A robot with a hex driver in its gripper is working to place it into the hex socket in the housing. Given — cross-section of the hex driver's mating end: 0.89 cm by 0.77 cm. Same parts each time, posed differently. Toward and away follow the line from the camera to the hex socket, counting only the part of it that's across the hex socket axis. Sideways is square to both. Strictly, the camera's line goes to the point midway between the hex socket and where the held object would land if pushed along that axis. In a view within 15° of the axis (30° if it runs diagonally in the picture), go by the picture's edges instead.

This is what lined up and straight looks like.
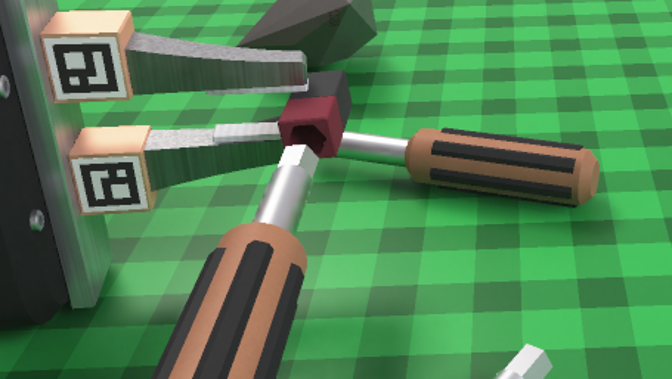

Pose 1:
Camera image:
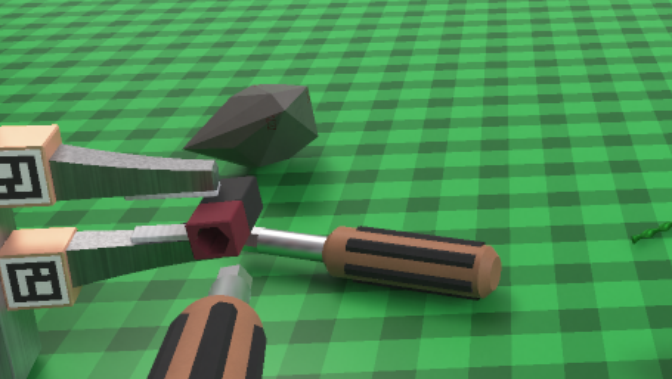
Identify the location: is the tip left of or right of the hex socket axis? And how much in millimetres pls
Right, 9.1 mm

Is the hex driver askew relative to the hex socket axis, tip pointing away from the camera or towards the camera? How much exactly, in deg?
Away, 19.1°

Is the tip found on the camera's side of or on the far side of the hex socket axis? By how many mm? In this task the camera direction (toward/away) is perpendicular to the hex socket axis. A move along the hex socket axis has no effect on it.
Camera's side, 9.3 mm

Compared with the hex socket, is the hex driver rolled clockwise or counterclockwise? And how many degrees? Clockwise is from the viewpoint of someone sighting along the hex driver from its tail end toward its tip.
0.0°

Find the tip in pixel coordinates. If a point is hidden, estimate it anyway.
(233, 281)

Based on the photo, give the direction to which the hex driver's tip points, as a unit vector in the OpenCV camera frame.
[-0.25, -0.16, 0.96]

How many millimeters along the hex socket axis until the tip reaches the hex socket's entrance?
25.1 mm

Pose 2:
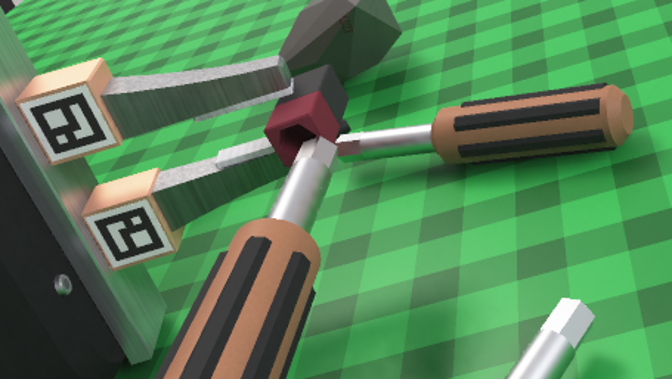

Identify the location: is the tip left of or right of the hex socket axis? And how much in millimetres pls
Right, 5.5 mm

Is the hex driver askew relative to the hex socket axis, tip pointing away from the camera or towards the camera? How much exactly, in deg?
Towards, 2.4°

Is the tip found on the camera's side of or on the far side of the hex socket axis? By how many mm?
Far side, 0.2 mm

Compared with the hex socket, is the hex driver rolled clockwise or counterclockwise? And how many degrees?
Counterclockwise, 2.0°

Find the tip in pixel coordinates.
(320, 151)

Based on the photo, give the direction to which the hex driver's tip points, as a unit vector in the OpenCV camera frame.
[0.02, -0.52, 0.85]

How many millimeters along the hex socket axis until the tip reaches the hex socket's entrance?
0.4 mm

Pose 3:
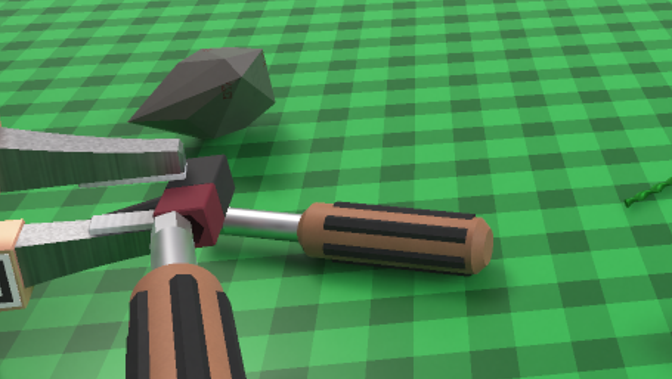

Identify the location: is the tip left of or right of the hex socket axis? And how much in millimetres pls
Left, 3.0 mm

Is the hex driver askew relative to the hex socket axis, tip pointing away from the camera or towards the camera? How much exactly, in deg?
Away, 14.4°

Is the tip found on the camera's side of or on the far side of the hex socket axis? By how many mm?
Camera's side, 2.2 mm

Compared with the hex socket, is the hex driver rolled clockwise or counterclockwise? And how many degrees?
Counterclockwise, 3.6°

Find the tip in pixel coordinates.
(170, 227)

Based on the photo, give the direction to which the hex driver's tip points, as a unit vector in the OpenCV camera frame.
[-0.39, -0.32, 0.87]

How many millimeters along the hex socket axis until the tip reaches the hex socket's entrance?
4.0 mm

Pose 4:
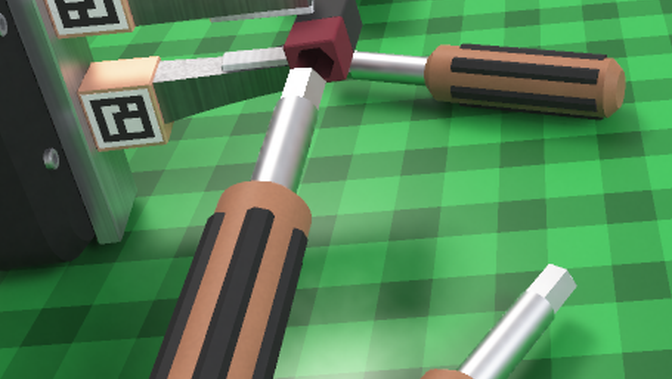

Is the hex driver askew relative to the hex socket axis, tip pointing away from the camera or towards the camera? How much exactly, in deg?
Towards, 8.6°

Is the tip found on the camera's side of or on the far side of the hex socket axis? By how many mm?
Camera's side, 3.3 mm

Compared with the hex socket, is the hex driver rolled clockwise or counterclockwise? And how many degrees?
Clockwise, 4.0°

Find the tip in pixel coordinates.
(306, 81)

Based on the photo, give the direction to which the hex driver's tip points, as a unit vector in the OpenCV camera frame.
[0.01, -0.70, 0.71]

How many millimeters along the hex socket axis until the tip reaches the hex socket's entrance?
12.9 mm

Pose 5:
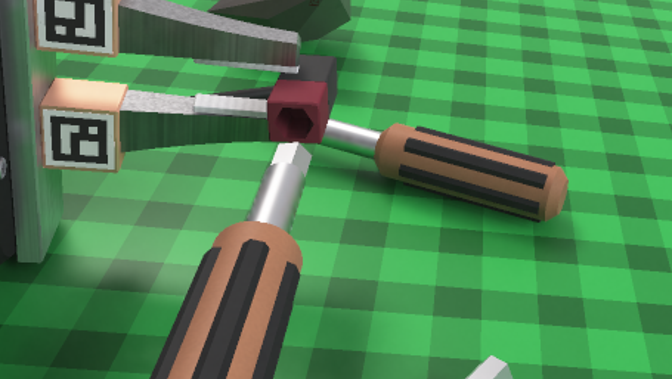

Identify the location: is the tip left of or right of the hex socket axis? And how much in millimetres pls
Right, 2.5 mm

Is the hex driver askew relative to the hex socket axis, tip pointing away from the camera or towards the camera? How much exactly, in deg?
0.0°

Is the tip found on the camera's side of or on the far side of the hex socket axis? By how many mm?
Far side, 3.4 mm

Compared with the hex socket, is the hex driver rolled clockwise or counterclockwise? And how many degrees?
Counterclockwise, 9.2°

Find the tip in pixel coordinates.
(292, 156)

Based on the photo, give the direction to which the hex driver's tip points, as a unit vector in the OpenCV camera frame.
[-0.06, -0.51, 0.86]

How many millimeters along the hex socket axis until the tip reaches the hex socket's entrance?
8.3 mm
